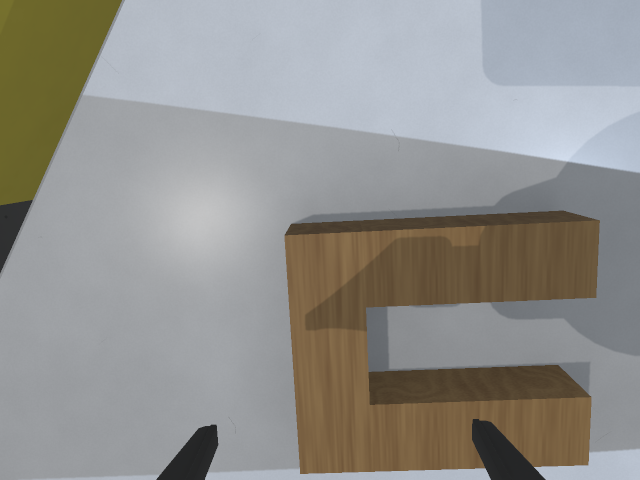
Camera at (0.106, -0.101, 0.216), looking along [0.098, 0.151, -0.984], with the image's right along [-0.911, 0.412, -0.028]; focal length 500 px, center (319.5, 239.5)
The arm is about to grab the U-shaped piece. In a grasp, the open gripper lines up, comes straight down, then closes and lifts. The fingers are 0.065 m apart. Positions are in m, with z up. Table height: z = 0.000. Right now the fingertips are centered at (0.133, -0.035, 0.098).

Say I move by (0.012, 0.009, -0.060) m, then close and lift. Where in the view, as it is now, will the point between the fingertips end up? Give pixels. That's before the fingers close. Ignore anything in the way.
(321, 375)

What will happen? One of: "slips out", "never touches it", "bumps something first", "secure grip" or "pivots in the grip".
never touches it
